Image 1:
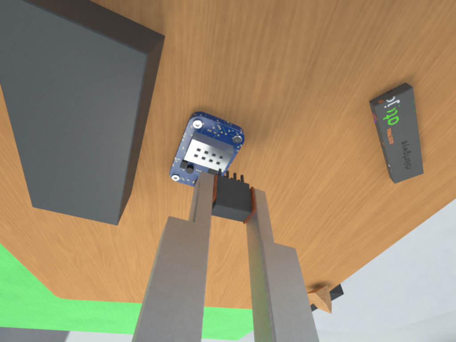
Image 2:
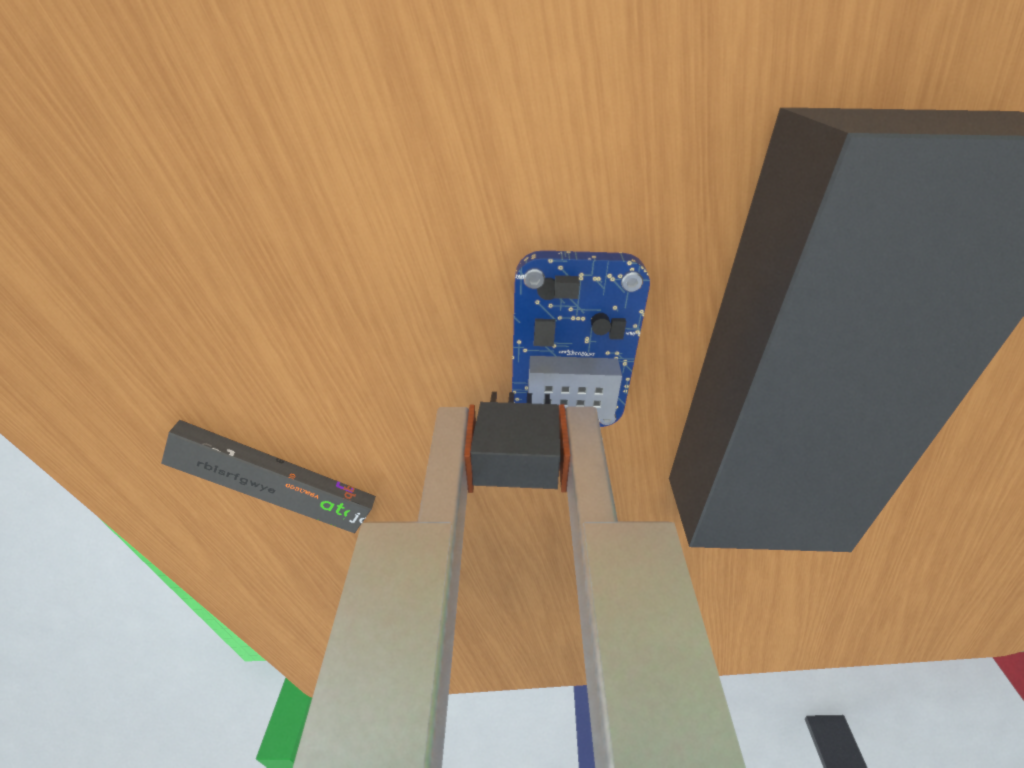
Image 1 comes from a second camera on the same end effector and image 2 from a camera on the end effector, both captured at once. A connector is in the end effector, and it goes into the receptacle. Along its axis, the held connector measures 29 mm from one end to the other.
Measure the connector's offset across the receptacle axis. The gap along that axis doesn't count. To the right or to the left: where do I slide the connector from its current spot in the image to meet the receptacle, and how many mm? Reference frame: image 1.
To the left, 13.9 mm
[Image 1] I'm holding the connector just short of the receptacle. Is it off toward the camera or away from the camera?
It's off away from the camera.
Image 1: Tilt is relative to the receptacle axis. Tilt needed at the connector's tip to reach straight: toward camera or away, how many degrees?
Away, 4°
